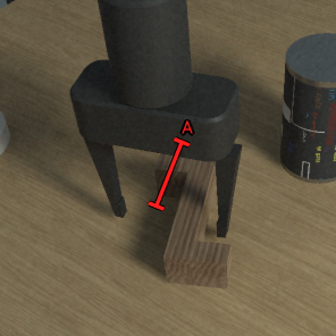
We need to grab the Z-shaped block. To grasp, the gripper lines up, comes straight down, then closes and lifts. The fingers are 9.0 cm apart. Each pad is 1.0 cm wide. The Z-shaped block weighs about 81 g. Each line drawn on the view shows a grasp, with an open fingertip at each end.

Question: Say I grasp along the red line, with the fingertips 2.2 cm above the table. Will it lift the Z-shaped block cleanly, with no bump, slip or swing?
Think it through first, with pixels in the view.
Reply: Open fingertips: [156, 206] and [181, 142]
Way in: clear.
The fingers overlap it by 1.0 cm from their tips.
Width at the pads: 2.1 cm
Once gripped, the pads press on it head-on.
Weight: about 81 g
Center of mass: [192, 218], 6.0 cm horizontally from the middle of where it's gripped
The pads can hold that.
Answer: Yes.
